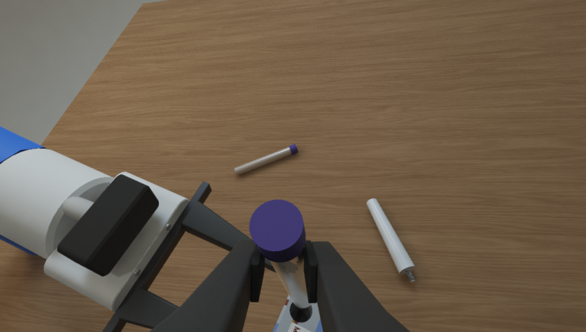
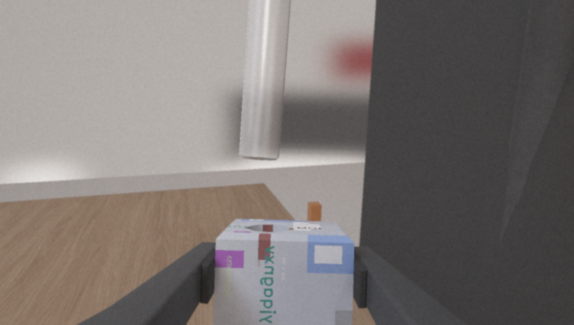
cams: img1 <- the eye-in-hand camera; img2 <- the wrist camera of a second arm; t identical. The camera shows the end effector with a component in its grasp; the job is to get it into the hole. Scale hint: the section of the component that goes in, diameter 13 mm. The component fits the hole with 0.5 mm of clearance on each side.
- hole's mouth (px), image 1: (301, 310)
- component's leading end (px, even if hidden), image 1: (302, 296)
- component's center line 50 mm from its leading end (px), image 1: (294, 274)
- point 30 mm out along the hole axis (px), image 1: (303, 301)
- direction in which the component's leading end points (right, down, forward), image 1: [0.10, 0.51, 0.85]
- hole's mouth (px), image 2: (268, 228)
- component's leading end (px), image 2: (259, 158)
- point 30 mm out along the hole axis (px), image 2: (271, 138)
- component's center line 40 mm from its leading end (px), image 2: (267, 33)
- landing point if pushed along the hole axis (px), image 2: (257, 228)
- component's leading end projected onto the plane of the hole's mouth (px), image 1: (300, 303)

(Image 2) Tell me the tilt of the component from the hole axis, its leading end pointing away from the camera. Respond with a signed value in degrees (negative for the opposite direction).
+7

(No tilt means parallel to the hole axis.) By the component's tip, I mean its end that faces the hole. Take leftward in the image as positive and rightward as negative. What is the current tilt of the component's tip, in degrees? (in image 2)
2°

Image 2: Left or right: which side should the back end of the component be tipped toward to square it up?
Left
